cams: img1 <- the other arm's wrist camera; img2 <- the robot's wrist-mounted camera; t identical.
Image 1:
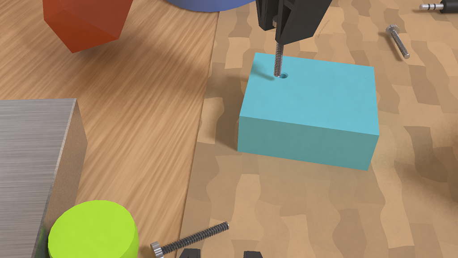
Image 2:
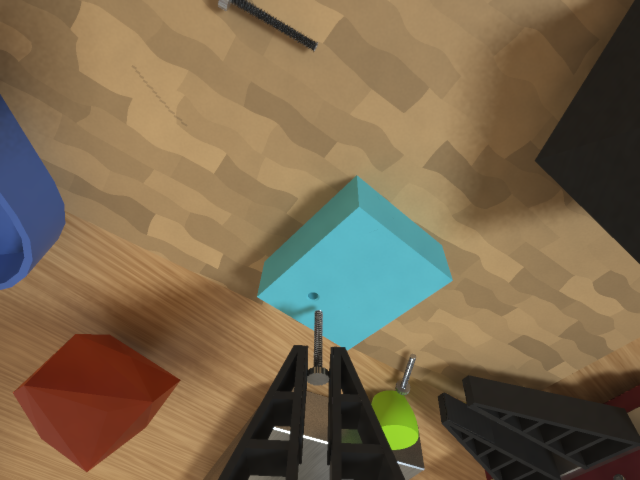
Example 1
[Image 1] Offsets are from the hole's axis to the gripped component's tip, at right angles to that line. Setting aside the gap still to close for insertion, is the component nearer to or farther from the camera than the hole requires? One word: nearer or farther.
nearer
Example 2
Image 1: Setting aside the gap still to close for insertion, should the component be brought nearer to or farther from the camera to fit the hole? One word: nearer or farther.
farther
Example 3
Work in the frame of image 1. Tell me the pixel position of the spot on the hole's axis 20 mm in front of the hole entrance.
(288, 33)
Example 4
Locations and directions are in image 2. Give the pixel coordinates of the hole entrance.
(312, 296)
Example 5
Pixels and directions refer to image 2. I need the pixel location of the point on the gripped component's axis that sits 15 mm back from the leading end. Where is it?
(318, 348)
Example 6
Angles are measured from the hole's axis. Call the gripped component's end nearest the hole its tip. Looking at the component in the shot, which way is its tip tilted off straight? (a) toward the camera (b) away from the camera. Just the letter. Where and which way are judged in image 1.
b
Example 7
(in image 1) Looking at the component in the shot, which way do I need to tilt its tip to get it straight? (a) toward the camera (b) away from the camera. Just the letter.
a
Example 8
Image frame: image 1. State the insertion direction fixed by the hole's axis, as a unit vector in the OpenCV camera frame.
[-0.03, 0.74, 0.68]
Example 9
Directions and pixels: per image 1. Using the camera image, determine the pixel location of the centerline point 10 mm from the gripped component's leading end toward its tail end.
(279, 54)
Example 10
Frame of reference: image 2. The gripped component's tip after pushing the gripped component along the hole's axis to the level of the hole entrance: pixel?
(318, 306)
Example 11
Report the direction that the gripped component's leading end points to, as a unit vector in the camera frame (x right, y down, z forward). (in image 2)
[0.00, -0.65, 0.76]
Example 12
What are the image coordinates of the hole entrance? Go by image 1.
(282, 75)
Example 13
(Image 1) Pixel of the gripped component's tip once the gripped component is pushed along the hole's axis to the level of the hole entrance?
(276, 80)
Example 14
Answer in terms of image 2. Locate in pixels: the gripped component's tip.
(318, 312)
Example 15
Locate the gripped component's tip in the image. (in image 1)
(277, 75)
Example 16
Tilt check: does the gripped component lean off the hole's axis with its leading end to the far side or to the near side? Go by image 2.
Near side
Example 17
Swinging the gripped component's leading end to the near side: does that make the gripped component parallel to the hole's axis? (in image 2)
No
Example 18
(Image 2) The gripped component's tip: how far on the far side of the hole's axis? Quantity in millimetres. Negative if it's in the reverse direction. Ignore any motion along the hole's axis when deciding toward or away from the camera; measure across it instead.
4
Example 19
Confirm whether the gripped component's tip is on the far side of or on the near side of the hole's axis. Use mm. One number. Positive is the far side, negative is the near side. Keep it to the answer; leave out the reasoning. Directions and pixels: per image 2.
4
